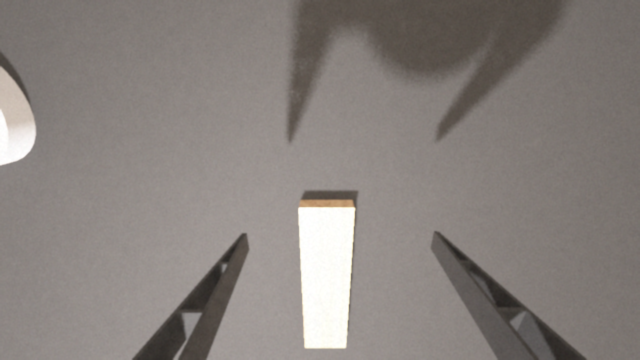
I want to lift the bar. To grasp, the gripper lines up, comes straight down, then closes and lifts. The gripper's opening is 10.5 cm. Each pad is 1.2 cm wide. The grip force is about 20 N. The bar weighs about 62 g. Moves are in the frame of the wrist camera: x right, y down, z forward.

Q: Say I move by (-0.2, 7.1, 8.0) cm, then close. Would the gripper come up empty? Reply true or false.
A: true

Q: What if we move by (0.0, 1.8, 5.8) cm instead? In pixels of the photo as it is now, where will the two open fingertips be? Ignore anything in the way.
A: (269, 244) and (398, 243)

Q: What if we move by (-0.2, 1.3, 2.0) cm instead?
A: (254, 253) and (414, 251)
